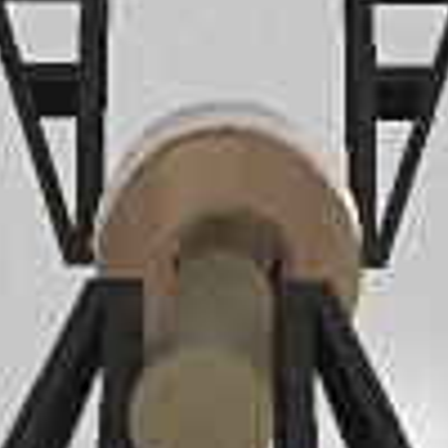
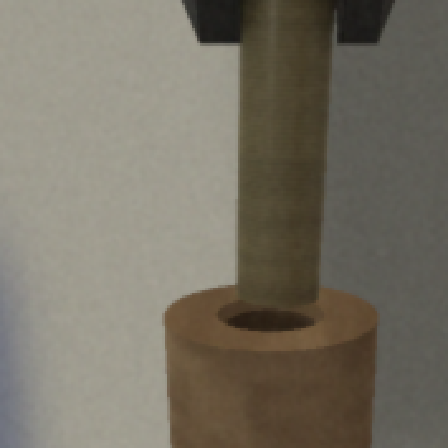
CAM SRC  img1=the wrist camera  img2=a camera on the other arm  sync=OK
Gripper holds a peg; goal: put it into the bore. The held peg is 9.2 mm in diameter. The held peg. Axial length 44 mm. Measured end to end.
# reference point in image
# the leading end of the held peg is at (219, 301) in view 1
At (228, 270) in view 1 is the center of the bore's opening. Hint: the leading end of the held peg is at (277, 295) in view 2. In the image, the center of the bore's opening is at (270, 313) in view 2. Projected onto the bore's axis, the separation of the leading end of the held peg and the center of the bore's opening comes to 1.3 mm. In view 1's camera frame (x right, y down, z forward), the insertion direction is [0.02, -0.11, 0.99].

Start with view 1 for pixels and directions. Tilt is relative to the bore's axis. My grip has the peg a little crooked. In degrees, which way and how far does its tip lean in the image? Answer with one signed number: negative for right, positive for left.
-1.8°
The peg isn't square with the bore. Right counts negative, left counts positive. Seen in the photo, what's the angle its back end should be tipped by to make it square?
-1.8°
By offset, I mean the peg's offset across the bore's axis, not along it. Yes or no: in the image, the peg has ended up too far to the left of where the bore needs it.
Yes
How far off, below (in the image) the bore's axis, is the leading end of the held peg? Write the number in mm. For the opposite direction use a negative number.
+2.5
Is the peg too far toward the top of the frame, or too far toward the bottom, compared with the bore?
Too far toward the bottom
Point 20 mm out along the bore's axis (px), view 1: (231, 305)
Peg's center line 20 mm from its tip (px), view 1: (212, 346)
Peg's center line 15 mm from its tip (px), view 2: (282, 150)
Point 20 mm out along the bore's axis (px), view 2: (270, 115)
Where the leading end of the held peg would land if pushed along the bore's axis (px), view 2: (277, 306)
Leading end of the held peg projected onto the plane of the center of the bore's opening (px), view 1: (219, 299)
